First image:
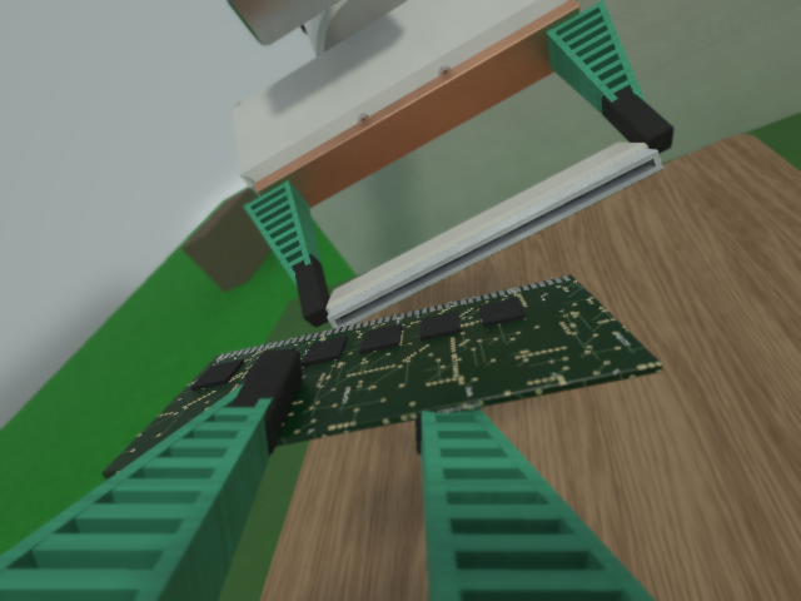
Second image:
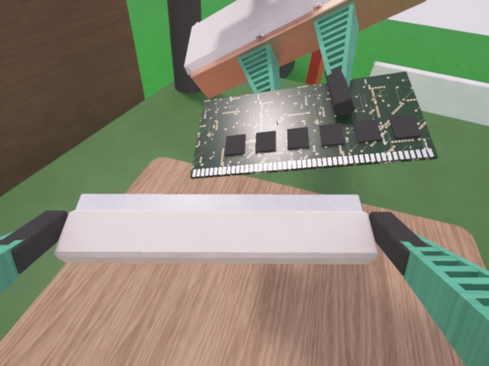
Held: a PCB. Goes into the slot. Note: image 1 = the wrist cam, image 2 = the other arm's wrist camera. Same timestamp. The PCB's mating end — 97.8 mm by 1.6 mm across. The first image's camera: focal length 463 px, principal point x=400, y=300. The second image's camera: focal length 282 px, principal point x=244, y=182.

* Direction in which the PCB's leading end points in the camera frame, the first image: [0.06, -0.33, 0.94]
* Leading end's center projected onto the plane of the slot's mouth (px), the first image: x=386, y=301

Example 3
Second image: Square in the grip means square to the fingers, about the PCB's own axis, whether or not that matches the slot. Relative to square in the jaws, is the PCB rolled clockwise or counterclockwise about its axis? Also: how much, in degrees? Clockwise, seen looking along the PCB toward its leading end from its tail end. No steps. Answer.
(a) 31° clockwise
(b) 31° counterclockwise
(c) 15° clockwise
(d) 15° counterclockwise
d
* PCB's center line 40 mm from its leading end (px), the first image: x=364, y=400
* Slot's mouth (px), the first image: x=485, y=247
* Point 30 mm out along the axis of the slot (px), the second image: x=223, y=138
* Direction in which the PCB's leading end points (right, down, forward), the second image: [-0.06, 0.85, -0.52]
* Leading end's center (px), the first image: x=385, y=319

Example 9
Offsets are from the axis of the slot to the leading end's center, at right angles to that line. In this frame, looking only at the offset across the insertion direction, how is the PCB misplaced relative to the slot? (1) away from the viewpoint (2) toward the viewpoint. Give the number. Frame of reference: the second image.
1

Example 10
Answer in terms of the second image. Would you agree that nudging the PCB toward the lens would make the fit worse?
No
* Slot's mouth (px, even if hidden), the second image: x=220, y=197
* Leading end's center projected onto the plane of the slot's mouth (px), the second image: x=306, y=199
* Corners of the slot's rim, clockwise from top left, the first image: x=339, y=317, x=646, y=161, x=649, y=169, x=343, y=323

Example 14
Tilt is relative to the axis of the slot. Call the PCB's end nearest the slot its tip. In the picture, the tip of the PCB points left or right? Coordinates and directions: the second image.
left

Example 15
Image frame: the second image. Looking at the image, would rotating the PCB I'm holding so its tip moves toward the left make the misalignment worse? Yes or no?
Yes
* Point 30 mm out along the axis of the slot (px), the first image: x=509, y=279
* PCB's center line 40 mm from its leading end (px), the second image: x=298, y=100

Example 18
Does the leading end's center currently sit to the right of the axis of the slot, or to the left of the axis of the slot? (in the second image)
Right

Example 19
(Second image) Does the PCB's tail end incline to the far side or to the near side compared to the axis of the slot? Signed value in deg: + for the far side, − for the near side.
-2

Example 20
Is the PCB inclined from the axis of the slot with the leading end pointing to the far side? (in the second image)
Yes
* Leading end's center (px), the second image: x=302, y=169

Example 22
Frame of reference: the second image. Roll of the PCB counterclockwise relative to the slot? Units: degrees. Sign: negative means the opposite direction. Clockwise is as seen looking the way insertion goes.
-13
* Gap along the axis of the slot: 14.2 mm

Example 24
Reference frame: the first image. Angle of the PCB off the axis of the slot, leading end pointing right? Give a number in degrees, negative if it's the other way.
3

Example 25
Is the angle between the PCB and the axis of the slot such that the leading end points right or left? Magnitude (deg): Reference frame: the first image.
Right, 3°
